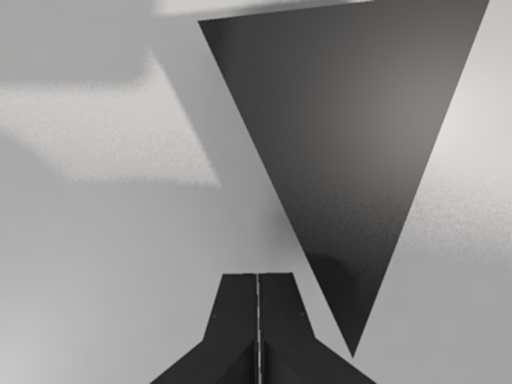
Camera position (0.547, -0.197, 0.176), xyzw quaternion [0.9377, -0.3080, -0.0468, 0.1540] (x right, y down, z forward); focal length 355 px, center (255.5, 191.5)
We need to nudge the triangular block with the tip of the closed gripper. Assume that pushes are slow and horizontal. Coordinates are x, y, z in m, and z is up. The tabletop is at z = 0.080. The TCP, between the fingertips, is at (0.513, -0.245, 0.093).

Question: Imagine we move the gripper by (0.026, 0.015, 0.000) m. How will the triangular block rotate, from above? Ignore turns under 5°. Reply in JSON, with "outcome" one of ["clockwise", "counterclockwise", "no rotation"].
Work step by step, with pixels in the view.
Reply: The push goes from (258, 298) to (308, 203).
In the view, it goes mostly up.
The center of mass is at (328, 133). Projected to the push's height, it's at (324, 130).
The push's line passes right of the center of mass.
Pushing up, right of the center of mass, turns it counterclockwise.
Answer: {"outcome": "counterclockwise"}

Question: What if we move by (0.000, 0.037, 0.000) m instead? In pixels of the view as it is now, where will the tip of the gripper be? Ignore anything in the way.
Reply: (169, 194)

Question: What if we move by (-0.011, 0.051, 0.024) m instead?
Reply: (40, 213)

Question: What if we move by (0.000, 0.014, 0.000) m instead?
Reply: (227, 262)
